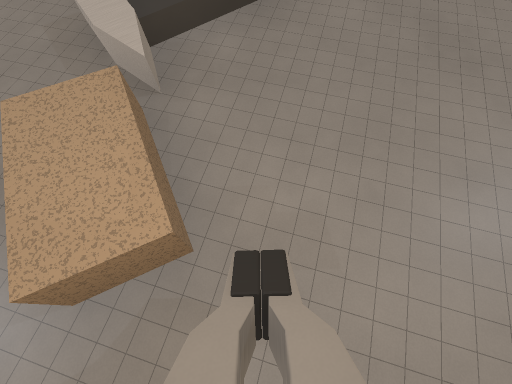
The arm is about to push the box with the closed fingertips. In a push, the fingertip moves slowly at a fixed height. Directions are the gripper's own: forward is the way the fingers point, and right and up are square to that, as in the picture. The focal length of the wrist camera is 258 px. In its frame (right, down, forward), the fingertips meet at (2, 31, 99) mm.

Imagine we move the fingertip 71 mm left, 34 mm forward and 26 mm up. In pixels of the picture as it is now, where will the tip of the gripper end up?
(102, 178)

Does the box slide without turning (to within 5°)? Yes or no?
No
